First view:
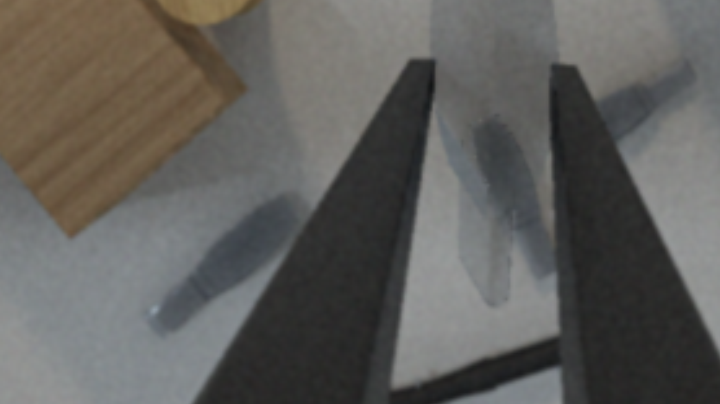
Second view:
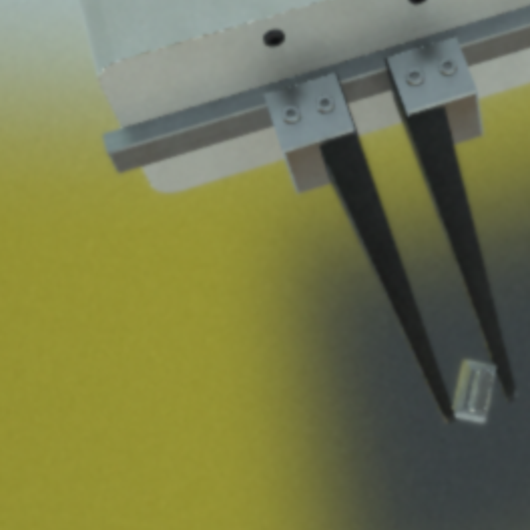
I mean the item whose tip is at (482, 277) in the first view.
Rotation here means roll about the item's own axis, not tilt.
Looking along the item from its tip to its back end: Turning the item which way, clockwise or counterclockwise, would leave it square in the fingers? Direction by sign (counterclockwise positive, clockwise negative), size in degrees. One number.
31
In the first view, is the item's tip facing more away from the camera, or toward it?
away
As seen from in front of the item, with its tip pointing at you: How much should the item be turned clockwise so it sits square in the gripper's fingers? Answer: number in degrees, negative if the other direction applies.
-31
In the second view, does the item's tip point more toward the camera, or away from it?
toward
